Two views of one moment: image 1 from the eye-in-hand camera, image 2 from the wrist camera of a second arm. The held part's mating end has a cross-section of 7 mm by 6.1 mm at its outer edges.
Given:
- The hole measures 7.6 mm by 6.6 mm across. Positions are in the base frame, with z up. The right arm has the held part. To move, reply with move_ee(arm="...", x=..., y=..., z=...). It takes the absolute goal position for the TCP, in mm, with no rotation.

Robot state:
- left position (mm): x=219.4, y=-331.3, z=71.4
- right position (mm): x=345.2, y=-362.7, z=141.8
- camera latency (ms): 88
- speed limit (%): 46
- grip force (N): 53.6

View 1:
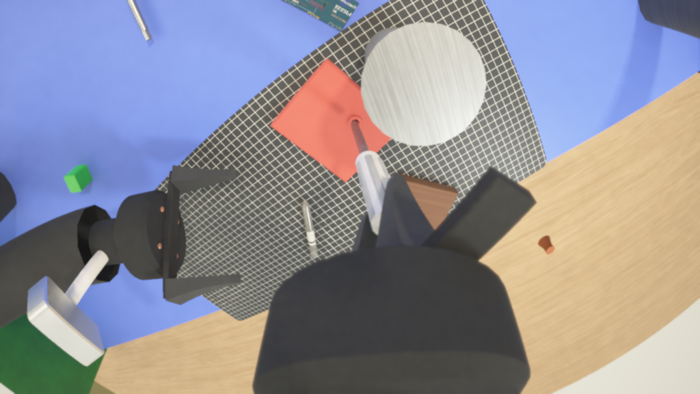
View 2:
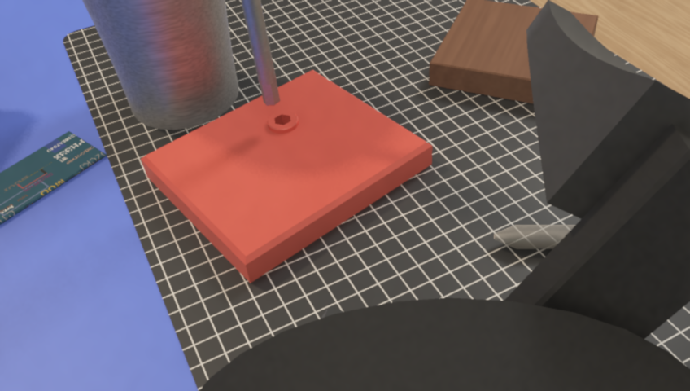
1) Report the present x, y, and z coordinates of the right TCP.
x=345.2, y=-362.7, z=141.8
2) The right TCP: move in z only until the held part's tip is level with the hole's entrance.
move_ee(arm="right", x=345.2, y=-362.7, z=131.8)
